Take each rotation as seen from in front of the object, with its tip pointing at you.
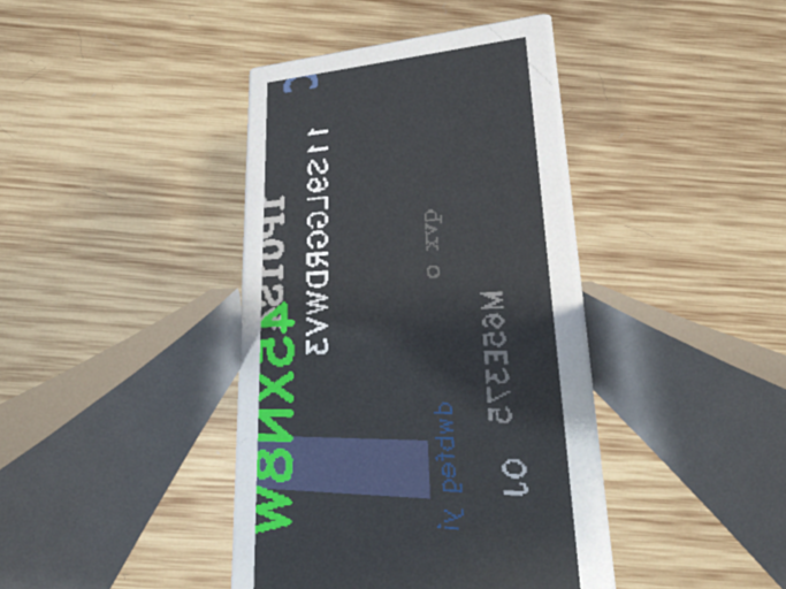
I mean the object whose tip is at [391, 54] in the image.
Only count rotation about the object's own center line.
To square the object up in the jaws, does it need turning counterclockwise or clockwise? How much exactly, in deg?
counterclockwise, 15°

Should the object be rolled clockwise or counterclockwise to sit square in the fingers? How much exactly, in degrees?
counterclockwise, 15°
